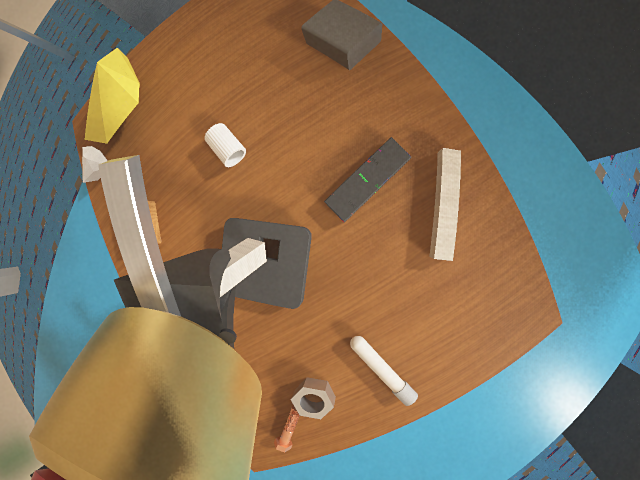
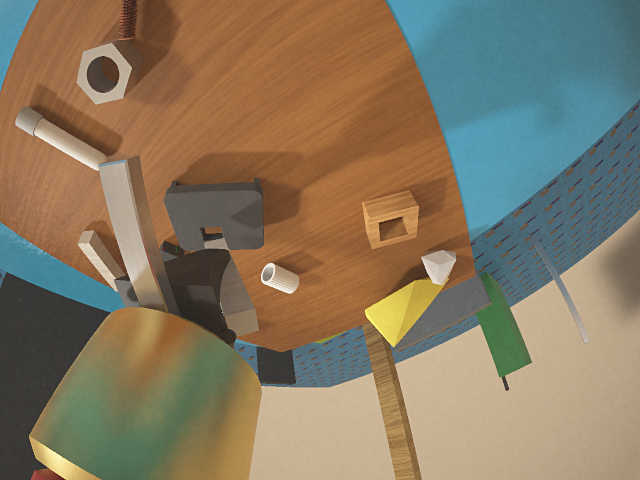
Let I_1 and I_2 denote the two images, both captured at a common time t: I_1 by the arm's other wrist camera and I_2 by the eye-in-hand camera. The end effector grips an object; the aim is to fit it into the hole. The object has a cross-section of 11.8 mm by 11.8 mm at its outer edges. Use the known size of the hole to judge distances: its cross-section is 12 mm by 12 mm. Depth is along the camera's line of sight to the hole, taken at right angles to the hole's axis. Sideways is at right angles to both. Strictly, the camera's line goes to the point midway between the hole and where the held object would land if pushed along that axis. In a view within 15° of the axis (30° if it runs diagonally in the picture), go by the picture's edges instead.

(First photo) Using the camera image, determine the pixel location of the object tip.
(257, 249)

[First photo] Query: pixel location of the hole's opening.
(268, 249)

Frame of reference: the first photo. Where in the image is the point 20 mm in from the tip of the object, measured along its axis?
(232, 266)

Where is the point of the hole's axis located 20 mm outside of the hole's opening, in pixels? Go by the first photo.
(256, 252)

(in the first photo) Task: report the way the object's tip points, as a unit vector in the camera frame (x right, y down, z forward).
[0.46, -0.40, 0.79]

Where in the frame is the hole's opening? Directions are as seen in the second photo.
(212, 234)

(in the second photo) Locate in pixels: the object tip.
(215, 249)

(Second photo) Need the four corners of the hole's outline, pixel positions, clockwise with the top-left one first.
(201, 228), (220, 227), (223, 240), (204, 241)

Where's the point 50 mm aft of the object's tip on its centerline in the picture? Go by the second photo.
(233, 300)

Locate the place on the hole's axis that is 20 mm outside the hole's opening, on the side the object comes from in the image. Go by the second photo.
(209, 262)

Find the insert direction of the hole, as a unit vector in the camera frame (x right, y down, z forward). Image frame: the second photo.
[-0.15, -0.77, 0.62]

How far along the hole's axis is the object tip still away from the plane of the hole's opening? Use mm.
11 mm

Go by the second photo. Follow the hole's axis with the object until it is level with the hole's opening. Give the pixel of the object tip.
(217, 234)

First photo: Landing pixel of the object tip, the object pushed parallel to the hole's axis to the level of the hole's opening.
(263, 248)

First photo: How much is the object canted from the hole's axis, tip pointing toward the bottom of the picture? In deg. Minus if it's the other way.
-15.8

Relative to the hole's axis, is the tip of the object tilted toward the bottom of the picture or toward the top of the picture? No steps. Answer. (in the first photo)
up

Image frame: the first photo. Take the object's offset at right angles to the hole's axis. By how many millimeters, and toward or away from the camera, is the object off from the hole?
3 mm away from the camera.

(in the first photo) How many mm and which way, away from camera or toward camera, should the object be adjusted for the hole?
3 mm toward the camera.

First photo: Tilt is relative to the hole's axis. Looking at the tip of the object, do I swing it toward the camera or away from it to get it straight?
Away

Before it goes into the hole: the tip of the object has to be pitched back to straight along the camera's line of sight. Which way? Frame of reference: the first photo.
Away from the lens

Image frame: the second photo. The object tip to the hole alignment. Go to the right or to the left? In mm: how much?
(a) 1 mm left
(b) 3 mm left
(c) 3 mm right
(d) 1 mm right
b
